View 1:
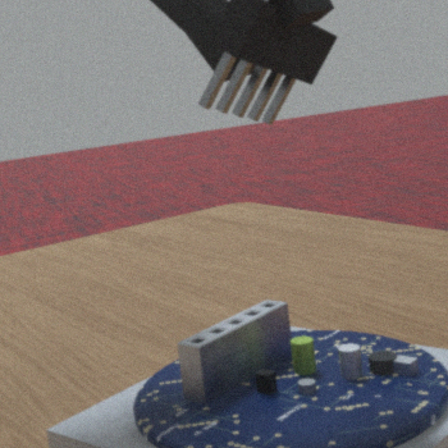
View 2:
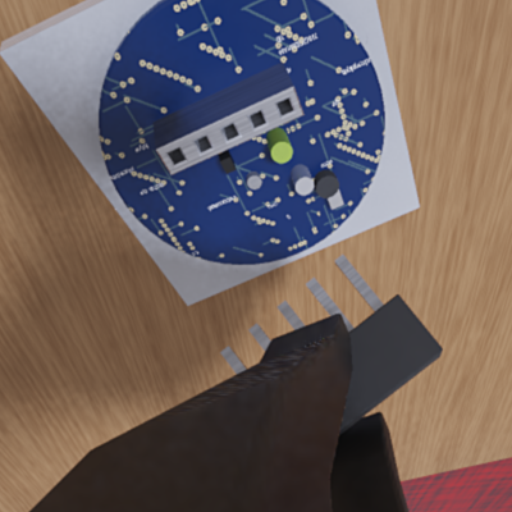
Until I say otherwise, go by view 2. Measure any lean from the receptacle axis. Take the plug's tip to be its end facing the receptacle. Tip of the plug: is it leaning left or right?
Left.
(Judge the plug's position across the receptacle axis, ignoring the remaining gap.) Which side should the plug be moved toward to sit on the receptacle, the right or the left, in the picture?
left
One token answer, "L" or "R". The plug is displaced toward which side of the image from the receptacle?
R
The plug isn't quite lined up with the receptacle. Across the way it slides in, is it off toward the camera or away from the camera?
away
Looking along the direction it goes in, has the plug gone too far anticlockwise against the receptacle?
Yes
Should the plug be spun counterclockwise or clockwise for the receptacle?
Clockwise
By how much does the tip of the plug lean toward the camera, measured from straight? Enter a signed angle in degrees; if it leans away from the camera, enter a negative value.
27.6°
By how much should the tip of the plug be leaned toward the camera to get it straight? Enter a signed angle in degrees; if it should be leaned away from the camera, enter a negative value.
-27.6°
